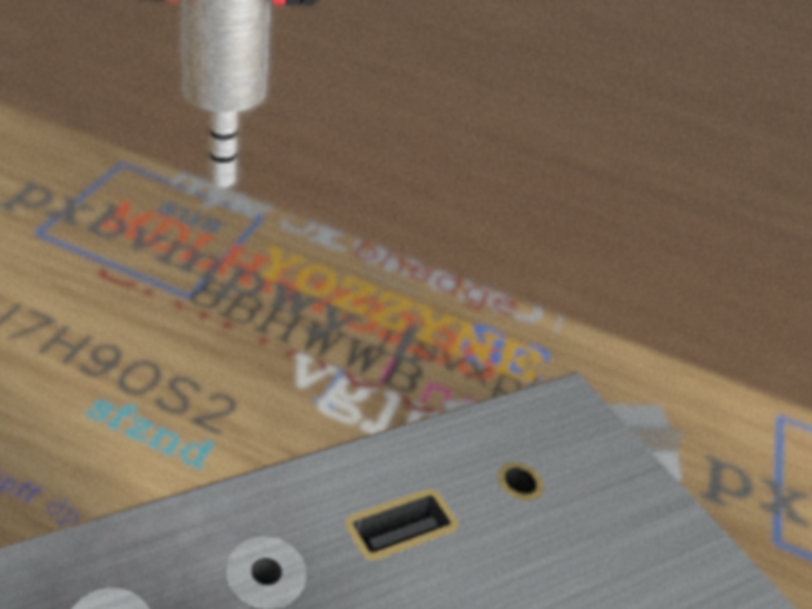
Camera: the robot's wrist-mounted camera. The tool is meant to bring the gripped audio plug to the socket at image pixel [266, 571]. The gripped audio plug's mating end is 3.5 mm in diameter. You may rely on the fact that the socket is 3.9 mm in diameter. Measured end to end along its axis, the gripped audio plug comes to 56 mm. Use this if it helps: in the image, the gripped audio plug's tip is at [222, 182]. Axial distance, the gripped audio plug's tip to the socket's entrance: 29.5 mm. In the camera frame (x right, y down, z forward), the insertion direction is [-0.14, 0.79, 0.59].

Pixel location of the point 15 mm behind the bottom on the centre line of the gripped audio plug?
[224, 83]

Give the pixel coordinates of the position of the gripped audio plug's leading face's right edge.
[231, 183]

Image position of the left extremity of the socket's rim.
[250, 569]

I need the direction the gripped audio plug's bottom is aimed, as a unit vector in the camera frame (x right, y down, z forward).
[-0.07, 0.78, 0.62]

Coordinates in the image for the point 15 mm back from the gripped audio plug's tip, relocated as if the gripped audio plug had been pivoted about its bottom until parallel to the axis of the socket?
[233, 82]

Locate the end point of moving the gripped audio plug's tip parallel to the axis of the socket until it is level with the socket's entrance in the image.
[205, 342]

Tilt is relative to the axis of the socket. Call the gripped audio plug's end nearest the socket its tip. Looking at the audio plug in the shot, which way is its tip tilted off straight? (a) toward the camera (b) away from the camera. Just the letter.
b

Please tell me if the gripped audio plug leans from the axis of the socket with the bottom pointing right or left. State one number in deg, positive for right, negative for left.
4

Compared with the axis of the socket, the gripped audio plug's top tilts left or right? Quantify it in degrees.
4° left

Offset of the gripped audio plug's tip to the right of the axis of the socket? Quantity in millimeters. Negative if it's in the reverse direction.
-12.4

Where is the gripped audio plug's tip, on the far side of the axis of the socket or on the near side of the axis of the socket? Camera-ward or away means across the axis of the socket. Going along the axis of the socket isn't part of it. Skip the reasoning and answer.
far side

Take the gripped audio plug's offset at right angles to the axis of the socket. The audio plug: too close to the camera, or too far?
Too far
